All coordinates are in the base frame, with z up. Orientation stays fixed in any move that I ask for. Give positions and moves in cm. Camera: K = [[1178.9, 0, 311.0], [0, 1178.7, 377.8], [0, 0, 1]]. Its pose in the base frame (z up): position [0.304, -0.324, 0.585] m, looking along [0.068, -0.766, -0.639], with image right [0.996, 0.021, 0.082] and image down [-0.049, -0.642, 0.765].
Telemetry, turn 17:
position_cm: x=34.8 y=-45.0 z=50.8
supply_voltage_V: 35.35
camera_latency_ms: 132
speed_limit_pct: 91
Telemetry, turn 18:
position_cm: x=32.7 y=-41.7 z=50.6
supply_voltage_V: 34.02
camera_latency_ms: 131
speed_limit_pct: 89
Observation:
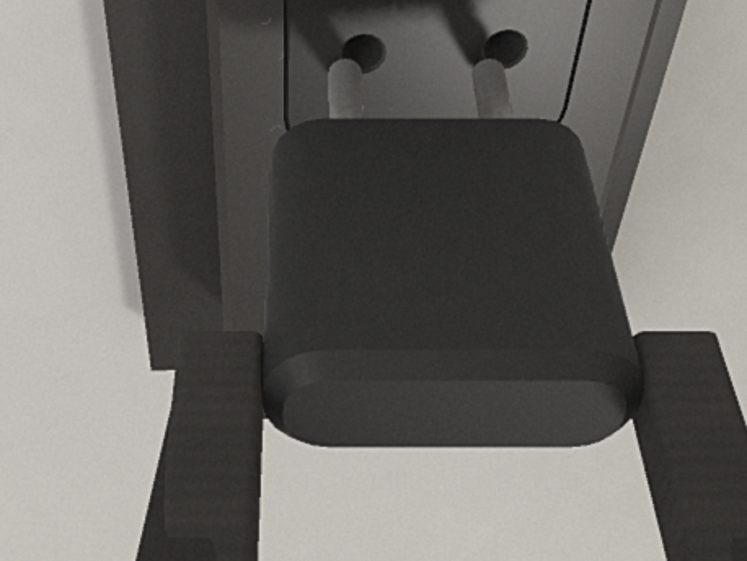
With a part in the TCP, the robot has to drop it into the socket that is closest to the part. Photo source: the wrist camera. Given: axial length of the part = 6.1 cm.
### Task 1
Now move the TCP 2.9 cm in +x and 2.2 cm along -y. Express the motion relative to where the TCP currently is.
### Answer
x=2.9 y=-2.2 z=0.0

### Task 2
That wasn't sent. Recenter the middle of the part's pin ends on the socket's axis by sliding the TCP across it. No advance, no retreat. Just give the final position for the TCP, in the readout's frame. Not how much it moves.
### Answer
x=32.9 y=-41.5 z=50.6
